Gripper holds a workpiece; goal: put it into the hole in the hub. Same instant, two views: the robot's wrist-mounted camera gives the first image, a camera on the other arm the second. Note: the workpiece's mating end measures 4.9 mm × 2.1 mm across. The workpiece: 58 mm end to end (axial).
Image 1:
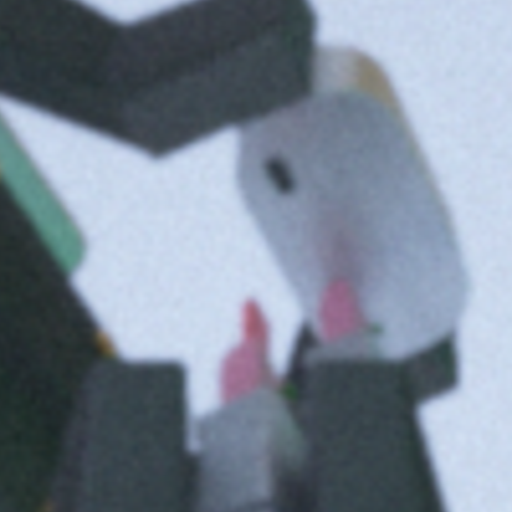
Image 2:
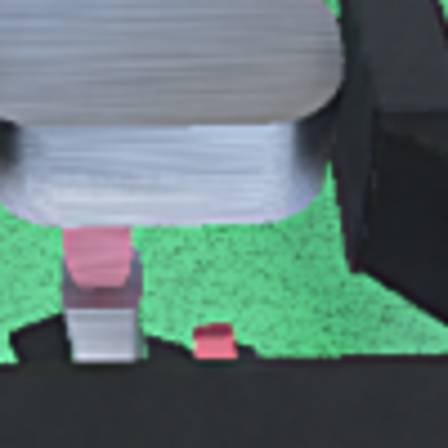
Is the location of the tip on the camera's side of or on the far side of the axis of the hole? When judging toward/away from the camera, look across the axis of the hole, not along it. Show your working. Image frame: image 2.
Image 2: tip at [213, 330], hole at [262, 181]
Image 1: tip at [256, 315], hole at [280, 176]
Let g be the gap along the axis, d the offset away from image 2's camera, and s the offset to the right in image 2
s ≈ -4.4 mm
In image 2 it looks 18.0 mm out along the axis: 0.62 g - 0.78 d - 0.02 s = 18.0
In image 1 it looks -3.1 mm across the axis (right is positive): 0.85 d - 0.52 s = -3.1
Solving: g = 20.9 mm, d = -6.3 mm
Final answer: camera's side
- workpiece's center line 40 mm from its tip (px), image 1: [251, 504]
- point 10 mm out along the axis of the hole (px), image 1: [281, 213]
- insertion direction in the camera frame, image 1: [-0.04, -0.63, 0.77]
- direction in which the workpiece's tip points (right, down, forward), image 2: [-0.07, -0.63, -0.78]
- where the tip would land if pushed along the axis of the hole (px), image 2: [218, 226]
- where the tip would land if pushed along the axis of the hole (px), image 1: [257, 231]

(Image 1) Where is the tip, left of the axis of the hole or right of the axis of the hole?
left

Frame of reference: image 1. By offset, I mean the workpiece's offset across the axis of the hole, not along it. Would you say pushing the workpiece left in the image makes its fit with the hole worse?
Yes

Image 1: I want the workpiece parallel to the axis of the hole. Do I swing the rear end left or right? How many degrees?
right, 1 degree
